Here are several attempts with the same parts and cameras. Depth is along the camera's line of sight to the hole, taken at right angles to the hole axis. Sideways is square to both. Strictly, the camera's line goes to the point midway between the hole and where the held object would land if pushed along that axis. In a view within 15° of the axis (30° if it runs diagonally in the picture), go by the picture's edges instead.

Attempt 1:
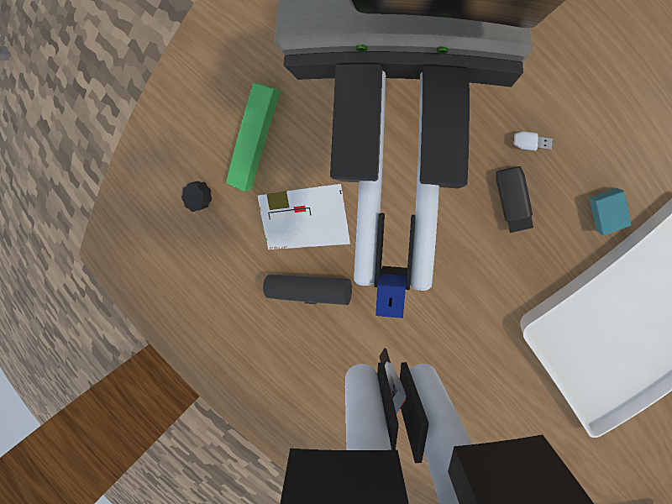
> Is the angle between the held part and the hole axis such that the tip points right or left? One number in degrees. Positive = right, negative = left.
-10
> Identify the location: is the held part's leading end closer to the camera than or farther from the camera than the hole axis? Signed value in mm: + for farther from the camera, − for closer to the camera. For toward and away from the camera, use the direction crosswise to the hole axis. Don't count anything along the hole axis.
5.8
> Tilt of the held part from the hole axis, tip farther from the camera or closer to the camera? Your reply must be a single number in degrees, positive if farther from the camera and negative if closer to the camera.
11
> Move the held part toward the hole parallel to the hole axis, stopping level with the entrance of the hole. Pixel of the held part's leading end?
(389, 314)

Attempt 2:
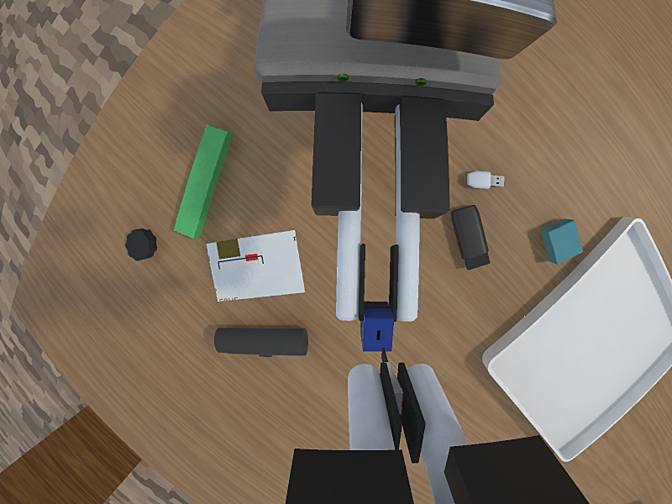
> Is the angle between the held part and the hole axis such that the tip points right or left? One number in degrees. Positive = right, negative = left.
0
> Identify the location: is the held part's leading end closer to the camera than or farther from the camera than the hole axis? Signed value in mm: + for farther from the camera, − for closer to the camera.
0.0
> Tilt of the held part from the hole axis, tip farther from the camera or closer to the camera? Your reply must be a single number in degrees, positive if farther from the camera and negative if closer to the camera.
0
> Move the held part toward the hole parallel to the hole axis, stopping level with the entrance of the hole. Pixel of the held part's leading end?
(378, 335)

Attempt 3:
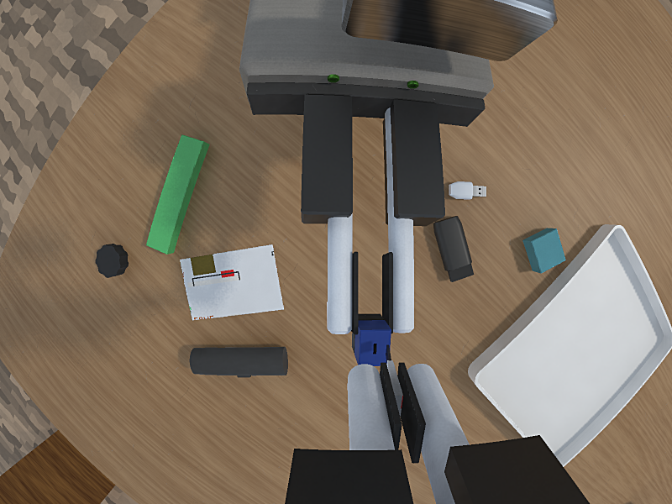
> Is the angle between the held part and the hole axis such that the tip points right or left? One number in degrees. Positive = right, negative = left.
10
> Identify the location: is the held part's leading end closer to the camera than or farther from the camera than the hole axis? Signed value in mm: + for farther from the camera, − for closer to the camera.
-0.2
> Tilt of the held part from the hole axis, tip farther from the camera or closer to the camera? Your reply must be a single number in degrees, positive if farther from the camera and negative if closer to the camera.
-2
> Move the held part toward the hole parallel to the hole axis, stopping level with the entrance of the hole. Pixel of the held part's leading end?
(383, 343)

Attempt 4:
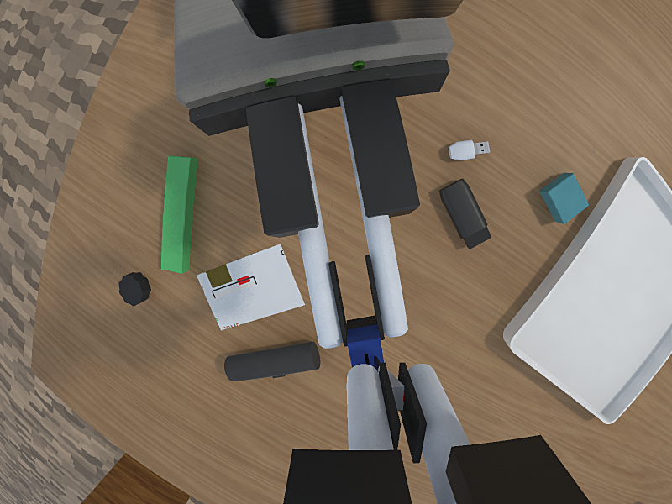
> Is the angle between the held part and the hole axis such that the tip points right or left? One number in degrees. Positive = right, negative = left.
-7
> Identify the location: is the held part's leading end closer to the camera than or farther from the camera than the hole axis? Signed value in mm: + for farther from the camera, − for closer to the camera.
1.1
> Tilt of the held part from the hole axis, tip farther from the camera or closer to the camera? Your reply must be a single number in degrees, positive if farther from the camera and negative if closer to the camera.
9
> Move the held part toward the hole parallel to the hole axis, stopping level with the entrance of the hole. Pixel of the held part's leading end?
(374, 360)

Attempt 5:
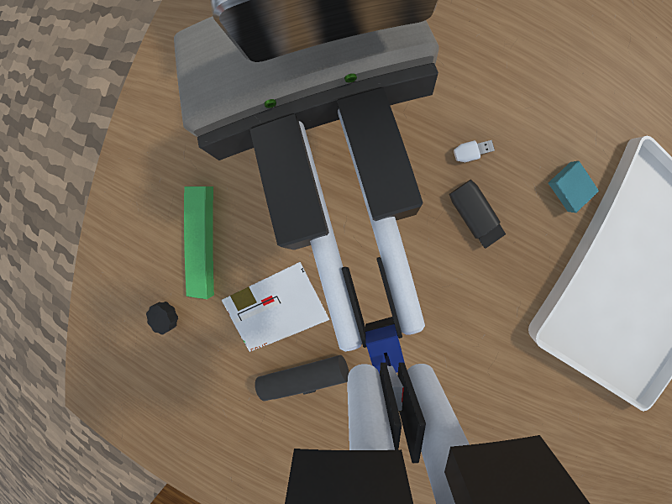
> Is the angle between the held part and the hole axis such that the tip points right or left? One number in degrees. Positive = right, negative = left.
-2
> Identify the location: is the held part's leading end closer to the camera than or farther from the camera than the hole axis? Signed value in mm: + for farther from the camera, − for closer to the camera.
0.0
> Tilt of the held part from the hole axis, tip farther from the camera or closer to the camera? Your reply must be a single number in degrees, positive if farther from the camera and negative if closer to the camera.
7
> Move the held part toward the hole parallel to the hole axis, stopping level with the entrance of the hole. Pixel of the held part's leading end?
(386, 357)

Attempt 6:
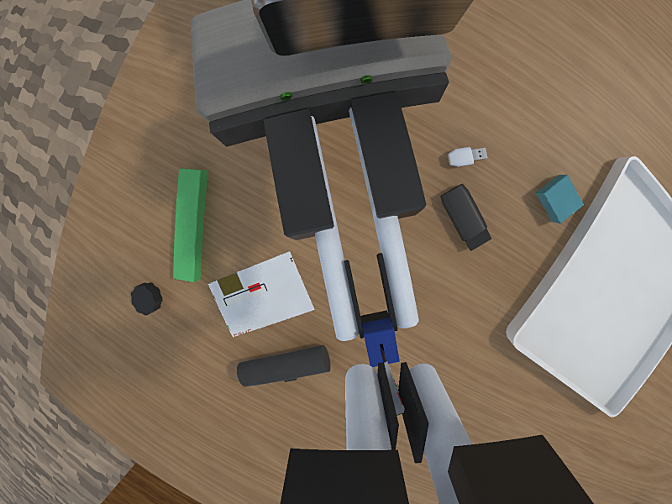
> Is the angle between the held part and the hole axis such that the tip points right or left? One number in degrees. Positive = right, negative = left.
0
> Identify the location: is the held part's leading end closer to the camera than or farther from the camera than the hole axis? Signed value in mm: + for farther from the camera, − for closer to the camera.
-3.6
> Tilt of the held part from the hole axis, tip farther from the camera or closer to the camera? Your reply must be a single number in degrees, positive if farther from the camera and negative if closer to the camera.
0
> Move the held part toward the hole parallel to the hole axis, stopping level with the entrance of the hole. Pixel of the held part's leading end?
(379, 341)

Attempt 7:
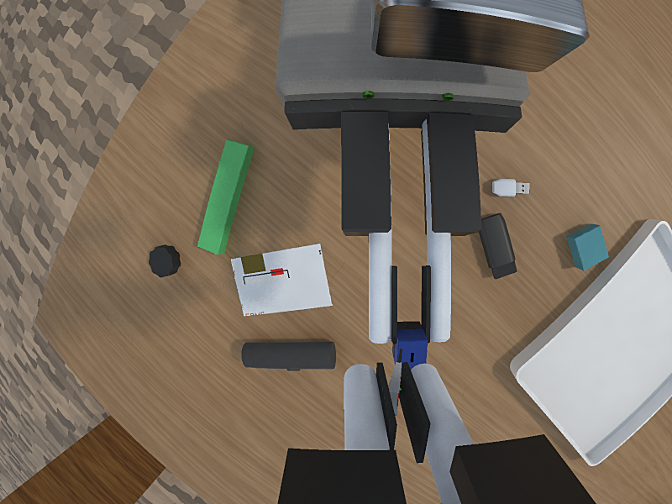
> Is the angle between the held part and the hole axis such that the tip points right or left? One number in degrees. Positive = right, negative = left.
10
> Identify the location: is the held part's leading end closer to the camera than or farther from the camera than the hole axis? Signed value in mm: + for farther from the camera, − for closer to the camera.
-9.3
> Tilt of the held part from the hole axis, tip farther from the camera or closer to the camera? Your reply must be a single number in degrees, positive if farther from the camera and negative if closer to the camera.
4
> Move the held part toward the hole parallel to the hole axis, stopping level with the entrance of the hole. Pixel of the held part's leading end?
(397, 340)

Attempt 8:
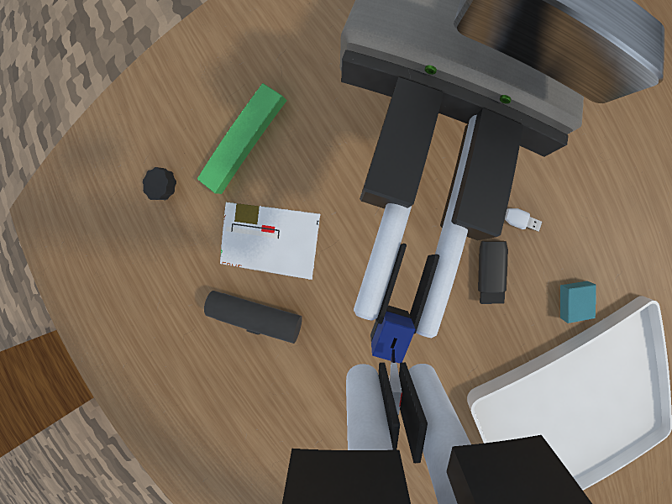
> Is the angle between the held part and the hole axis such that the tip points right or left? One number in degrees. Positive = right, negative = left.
4
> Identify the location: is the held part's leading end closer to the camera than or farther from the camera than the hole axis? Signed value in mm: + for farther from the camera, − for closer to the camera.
2.1
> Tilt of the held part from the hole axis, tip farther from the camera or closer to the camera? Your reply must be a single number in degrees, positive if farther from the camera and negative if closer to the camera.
2
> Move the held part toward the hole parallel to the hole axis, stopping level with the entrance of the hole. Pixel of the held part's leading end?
(391, 348)
